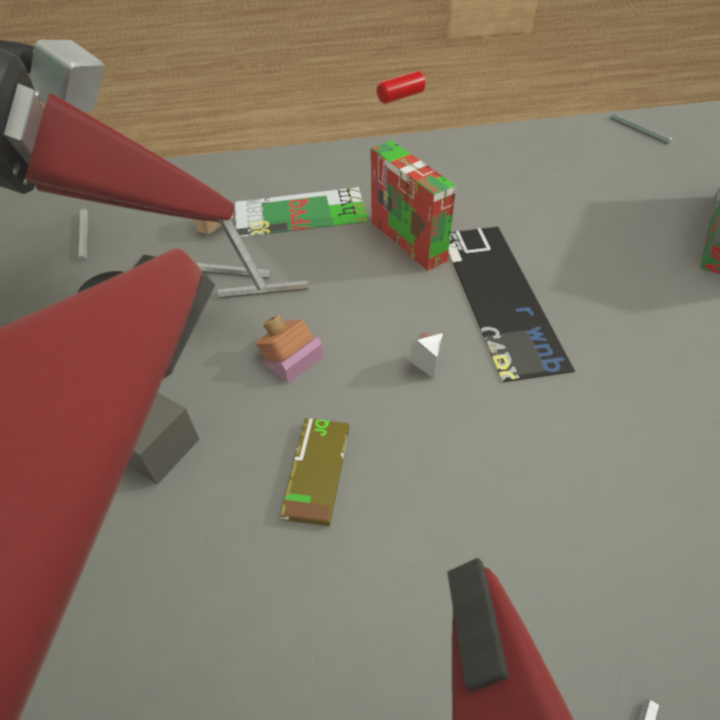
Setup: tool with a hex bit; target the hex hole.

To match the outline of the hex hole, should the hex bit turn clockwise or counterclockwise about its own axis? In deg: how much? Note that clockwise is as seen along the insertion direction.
Unclear from this view: probably between 21 degrees clockwise and 24 degrees counterclockwise. I'd look again from closer, or from another side.

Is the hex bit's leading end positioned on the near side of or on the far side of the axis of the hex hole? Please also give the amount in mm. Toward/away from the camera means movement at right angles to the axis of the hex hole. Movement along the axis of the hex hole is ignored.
Can't tell exactly from this view: probably between 6.0 mm to the near side and 6.0 mm to the far side. A closer look or another angle would help.

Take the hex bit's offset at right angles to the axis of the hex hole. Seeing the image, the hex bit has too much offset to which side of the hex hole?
The right

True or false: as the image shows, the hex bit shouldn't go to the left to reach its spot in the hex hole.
False

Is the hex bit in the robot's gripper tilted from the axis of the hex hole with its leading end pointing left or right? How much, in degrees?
Left, 1 degree

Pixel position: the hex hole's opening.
[270, 319]

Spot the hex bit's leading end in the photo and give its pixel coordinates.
[262, 288]

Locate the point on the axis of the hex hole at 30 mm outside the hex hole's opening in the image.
[242, 270]

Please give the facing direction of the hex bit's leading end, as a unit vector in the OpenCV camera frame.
[0.44, 0.84, 0.32]

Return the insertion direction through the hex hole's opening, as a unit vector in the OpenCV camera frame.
[0.44, 0.83, 0.33]

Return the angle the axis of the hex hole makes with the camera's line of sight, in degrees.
78 degrees

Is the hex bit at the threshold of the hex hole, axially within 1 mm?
No

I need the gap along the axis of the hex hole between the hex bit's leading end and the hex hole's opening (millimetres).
16.5 mm

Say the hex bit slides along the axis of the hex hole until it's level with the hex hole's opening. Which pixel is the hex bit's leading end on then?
[277, 315]

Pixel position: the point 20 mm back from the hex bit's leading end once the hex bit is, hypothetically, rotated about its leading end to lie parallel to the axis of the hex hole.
[243, 255]

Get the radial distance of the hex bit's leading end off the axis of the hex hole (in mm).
4.6 mm
